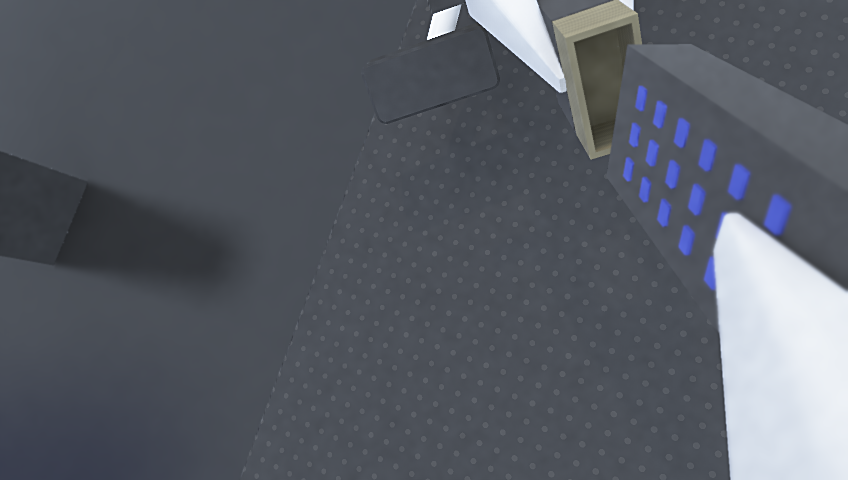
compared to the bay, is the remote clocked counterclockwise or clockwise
clockwise
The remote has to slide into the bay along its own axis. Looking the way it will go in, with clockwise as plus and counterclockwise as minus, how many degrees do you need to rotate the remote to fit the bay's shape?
-18.6°
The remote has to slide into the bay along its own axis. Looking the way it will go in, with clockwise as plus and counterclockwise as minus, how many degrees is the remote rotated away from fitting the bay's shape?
+18.6°
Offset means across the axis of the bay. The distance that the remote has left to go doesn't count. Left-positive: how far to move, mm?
1.7 mm
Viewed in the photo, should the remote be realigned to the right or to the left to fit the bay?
Left
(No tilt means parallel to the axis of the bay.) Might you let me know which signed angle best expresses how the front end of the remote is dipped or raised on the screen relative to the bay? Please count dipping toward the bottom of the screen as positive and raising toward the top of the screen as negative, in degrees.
+2.8°
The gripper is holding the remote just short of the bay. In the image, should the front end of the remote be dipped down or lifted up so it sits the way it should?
up
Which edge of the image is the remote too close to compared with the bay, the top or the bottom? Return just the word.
top
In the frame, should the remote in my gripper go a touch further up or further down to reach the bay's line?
down
